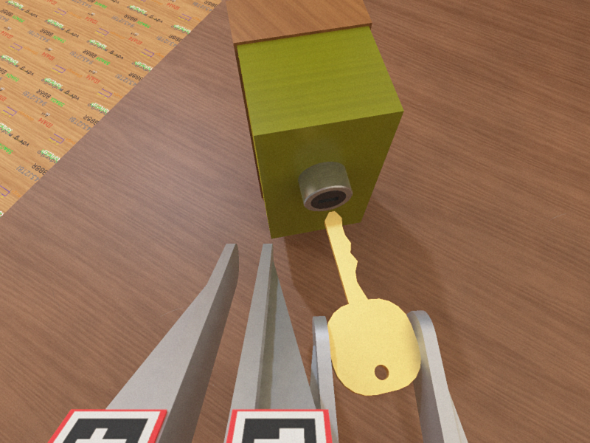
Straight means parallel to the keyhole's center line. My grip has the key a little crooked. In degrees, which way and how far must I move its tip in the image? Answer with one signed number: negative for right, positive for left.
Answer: -2°

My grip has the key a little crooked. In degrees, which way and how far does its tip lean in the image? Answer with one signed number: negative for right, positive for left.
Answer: 2°

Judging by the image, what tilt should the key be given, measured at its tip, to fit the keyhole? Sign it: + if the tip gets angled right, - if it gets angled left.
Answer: 2°

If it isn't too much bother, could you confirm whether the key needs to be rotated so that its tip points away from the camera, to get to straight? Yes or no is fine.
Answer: No

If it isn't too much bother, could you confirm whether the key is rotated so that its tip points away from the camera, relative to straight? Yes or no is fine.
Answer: Yes
